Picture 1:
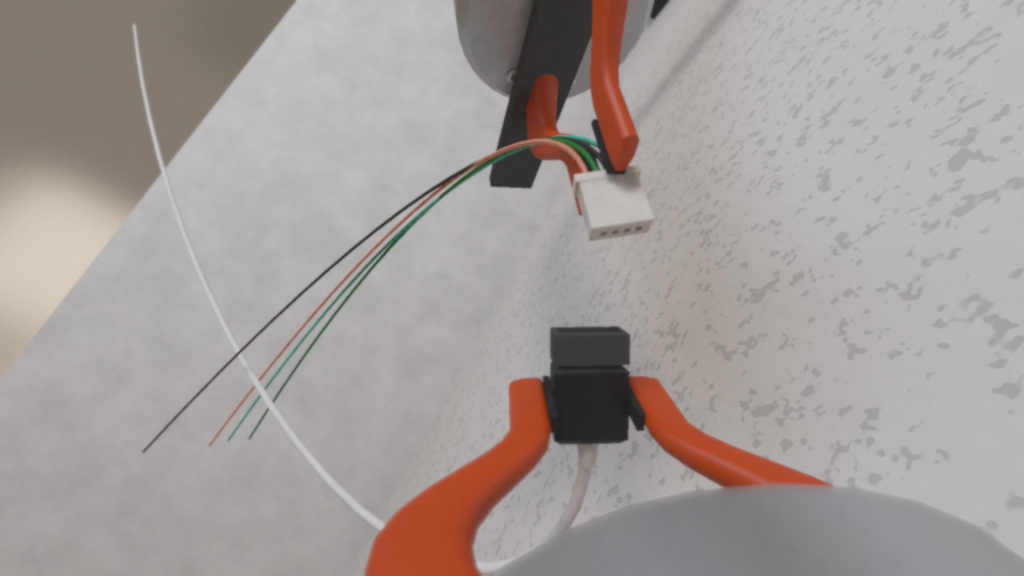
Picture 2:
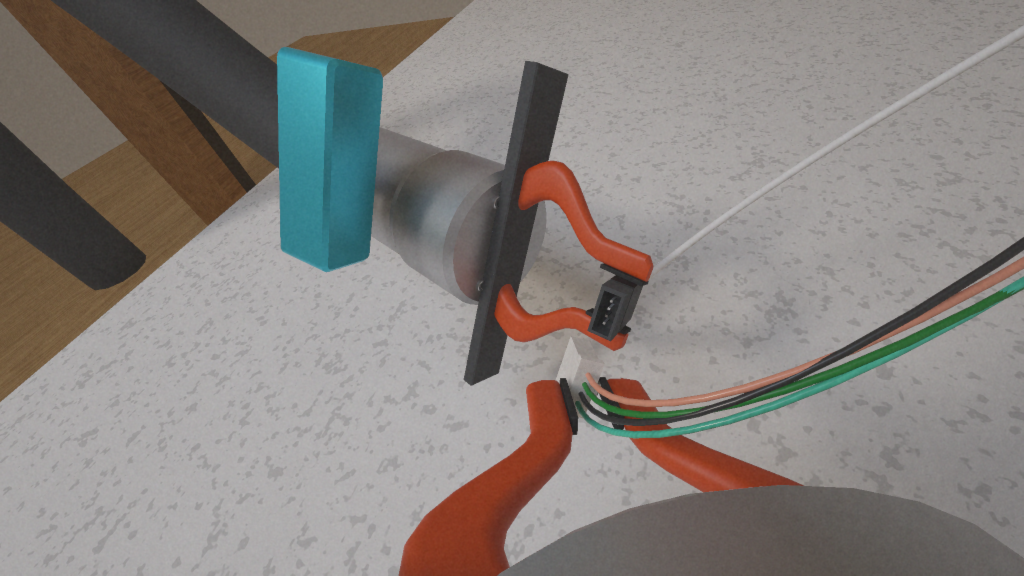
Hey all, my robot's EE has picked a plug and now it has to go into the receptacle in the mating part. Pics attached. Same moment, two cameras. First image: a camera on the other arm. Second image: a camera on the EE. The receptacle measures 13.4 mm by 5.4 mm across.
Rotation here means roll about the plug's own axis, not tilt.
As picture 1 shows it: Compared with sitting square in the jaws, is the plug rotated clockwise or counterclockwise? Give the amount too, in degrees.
Counterclockwise, 16°
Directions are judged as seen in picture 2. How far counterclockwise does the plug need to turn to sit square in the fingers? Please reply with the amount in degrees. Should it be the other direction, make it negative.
16
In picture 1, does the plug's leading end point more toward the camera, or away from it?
Toward
